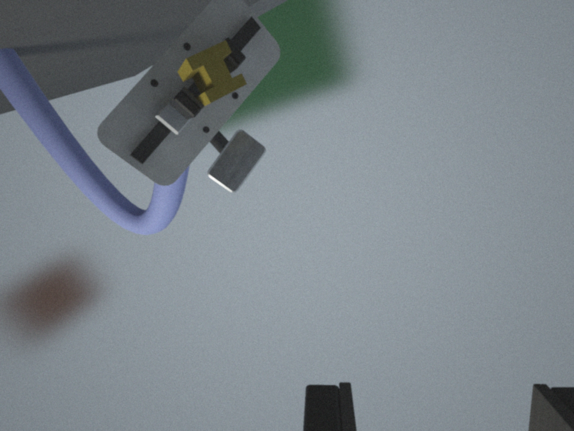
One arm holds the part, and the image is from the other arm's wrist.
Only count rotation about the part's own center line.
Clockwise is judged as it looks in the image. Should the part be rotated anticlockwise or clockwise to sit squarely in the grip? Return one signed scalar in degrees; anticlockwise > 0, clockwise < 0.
20
